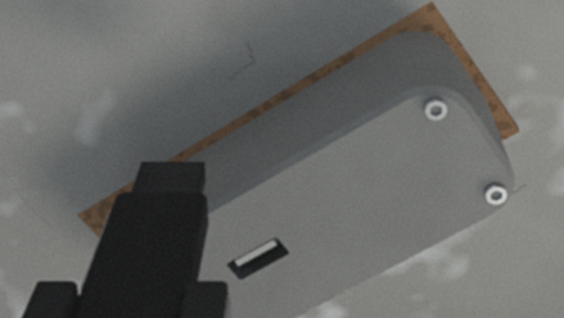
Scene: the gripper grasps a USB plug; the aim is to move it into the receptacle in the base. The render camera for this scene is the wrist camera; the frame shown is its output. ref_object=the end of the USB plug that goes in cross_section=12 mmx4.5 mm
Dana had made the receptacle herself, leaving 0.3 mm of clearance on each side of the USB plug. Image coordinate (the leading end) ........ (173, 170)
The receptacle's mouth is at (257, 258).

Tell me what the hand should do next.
Roll the USB plug 34° anticlockwise, as seen from its tail end. Shift the USB plug 19.2 mm to the right and 20.4 mm further from the camera. Then slide it straight in.

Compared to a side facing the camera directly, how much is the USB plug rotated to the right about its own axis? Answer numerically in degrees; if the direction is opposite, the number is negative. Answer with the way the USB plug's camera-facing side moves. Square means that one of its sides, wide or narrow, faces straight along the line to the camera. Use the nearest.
-17
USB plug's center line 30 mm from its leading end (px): (143, 278)
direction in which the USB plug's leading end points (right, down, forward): [0.00, -0.41, 0.91]
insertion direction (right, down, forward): [0.00, -0.41, 0.91]
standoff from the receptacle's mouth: 3.5 mm
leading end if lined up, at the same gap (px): (256, 270)
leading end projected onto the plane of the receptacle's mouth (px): (176, 160)
